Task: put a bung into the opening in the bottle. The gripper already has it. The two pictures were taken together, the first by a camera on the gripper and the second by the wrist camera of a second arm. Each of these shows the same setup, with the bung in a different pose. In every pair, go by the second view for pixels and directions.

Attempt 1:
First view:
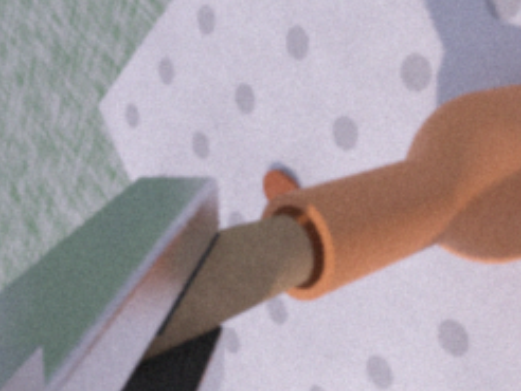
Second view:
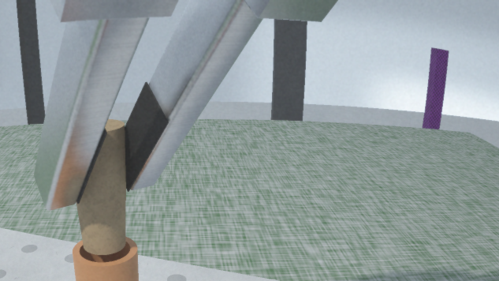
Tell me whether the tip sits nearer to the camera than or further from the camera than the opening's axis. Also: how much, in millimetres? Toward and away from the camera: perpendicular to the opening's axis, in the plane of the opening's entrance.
0.0 mm
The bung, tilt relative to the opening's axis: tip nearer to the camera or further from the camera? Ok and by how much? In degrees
0.0°
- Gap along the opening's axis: 2.1 mm

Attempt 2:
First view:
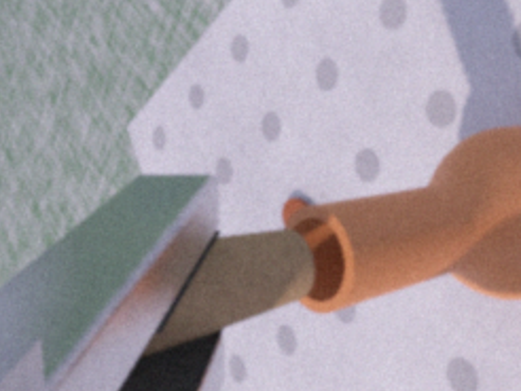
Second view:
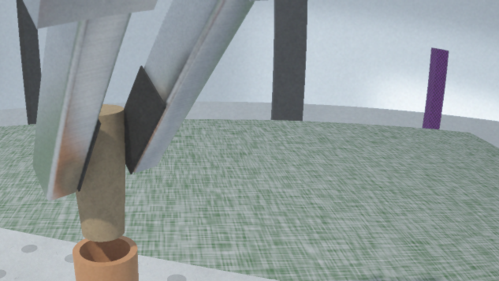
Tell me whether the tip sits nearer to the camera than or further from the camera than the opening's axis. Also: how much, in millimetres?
Further, 0.3 mm
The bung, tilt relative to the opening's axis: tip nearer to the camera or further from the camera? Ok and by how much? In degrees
0.0°
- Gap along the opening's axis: 7.3 mm

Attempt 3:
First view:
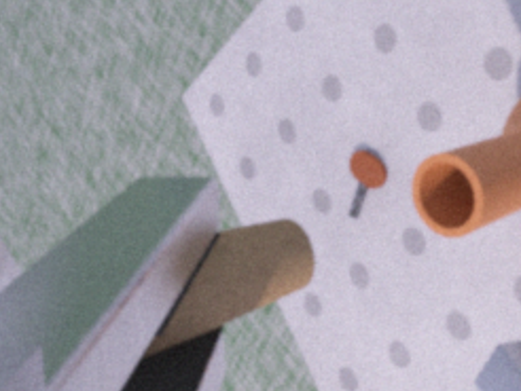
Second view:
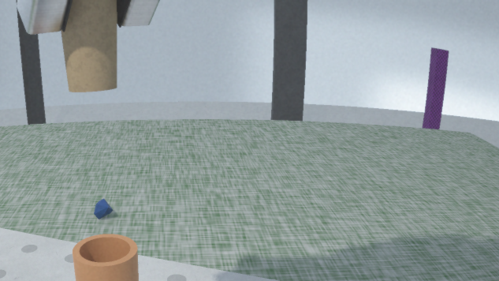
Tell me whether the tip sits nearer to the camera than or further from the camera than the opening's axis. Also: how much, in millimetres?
Nearer, 0.1 mm
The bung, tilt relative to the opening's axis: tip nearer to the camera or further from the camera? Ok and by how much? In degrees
Nearer, 3.0°
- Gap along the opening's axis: 59.8 mm

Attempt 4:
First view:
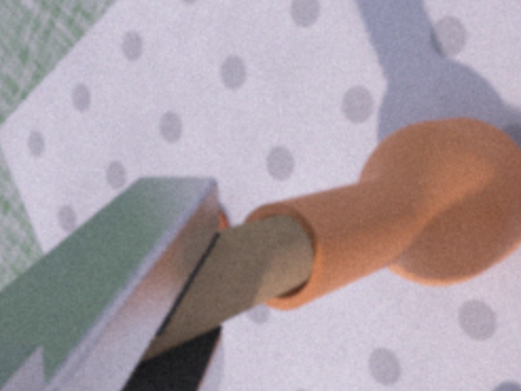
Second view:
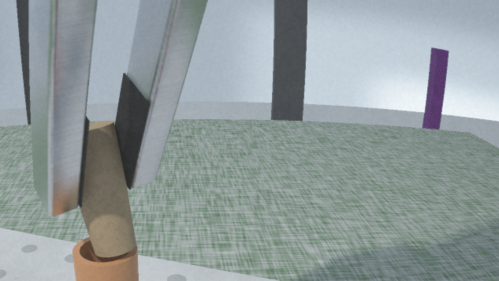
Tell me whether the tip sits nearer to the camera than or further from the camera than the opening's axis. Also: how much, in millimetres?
Nearer, 2.5 mm
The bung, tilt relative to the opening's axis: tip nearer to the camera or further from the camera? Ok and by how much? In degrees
Nearer, 6.6°
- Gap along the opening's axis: 1.7 mm

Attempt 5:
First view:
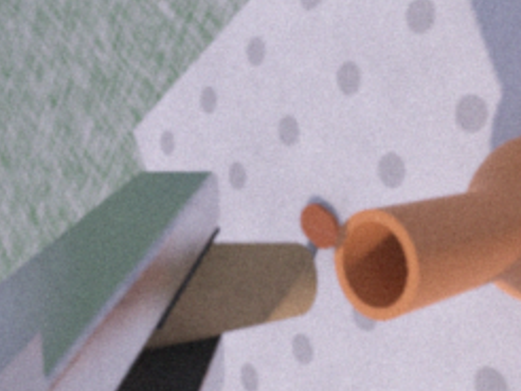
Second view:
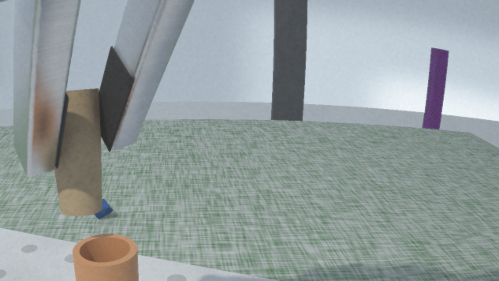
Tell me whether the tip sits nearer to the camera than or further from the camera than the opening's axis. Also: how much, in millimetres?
Further, 8.9 mm
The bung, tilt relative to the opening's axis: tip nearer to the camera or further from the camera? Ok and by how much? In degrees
Nearer, 8.8°
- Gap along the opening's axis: 12.7 mm
